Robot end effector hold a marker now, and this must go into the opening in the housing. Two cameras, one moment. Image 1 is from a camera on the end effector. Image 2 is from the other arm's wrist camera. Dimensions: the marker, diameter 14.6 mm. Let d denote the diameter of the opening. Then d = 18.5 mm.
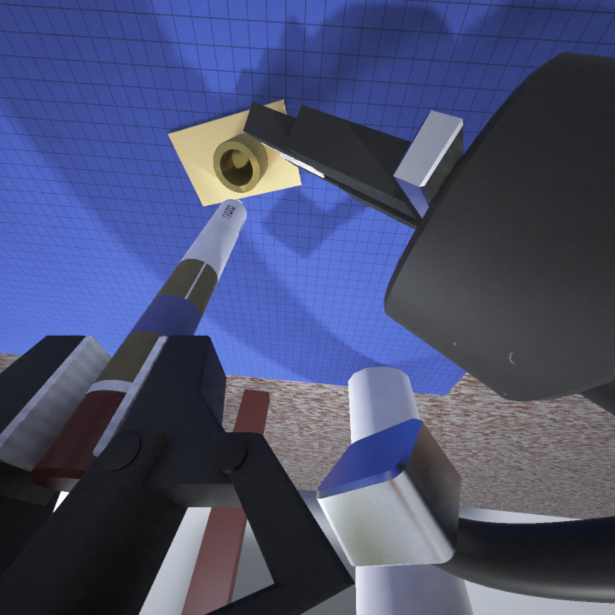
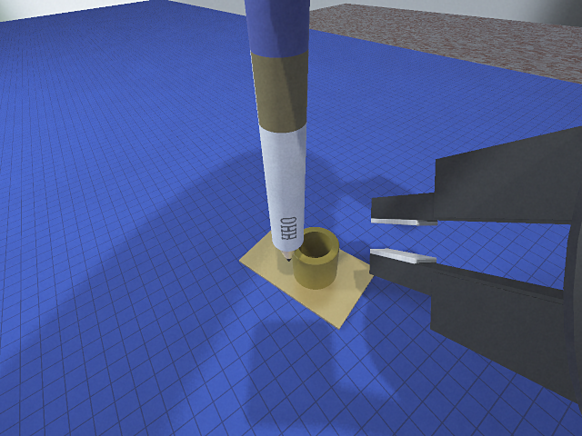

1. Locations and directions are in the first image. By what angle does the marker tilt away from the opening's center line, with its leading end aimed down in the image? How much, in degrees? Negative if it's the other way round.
-0.3

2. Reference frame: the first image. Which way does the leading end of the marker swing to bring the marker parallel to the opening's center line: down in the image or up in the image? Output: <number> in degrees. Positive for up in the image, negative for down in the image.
-0.3

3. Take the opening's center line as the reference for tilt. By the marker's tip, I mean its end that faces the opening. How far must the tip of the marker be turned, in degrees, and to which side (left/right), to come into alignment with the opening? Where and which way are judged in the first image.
4.3 degrees, right

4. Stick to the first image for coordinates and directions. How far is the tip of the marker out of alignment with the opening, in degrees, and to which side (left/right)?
4.3 degrees, left

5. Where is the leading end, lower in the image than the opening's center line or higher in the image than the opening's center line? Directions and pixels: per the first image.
Lower
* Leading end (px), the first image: (240, 200)
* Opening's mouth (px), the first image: (236, 168)
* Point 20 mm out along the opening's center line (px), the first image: (224, 178)
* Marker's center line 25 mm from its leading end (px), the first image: (230, 217)
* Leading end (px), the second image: (288, 260)
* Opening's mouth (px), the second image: (314, 244)
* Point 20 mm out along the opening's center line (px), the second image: (314, 218)
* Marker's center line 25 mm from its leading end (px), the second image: (287, 230)
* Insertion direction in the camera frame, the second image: [0.06, 0.70, 0.71]
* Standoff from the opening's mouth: 0.2 mm
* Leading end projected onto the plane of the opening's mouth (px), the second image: (288, 260)
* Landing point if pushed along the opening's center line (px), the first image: (240, 200)

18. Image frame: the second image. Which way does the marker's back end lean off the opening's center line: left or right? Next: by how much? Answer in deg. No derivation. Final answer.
2.5 degrees right

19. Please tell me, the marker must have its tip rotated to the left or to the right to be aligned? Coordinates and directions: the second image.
To the right.

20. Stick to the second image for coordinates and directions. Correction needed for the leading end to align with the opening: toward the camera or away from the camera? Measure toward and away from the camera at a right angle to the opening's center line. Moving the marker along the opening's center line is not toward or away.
Away
